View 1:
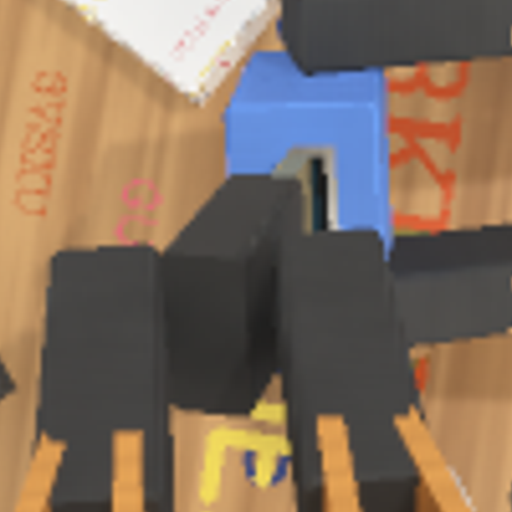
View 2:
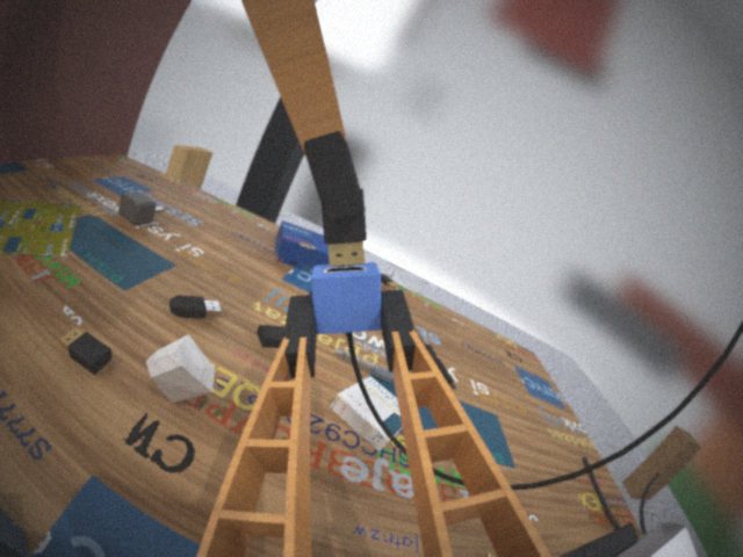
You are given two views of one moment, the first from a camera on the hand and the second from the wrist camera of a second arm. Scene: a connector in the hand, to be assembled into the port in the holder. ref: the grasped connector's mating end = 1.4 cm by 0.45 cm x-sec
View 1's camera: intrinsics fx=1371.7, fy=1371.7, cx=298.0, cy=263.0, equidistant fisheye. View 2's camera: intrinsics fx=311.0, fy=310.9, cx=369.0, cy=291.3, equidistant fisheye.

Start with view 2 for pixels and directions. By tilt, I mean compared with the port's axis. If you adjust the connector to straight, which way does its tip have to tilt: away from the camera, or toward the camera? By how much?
Away from the camera, 11 degrees
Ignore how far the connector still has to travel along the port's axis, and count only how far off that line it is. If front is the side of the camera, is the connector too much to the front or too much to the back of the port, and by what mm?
Too much to the back, 1 mm.
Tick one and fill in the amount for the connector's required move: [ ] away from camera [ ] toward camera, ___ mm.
Toward camera, 1 mm
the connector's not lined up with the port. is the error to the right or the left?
to the right
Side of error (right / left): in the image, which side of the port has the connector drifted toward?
Right
